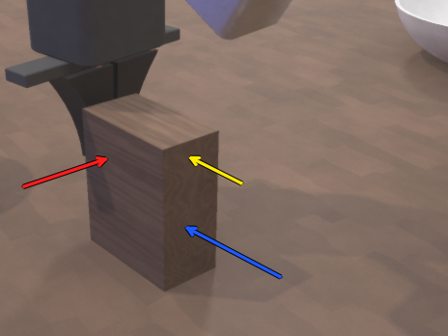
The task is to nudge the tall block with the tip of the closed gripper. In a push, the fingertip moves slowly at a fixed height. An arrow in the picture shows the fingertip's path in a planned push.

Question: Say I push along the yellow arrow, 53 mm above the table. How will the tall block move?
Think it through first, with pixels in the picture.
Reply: The push goes from (241, 183) to (190, 157).
In the picture, it goes mostly left.
The center of mass is at (149, 189). Projected to the push's height, it's at (148, 151).
The push's line passes above the center of mass.
Pushing left, above the center of mass, turns it counterclockwise.
Answer: It slides, and turns counterclockwise by about 10° (seen from above).
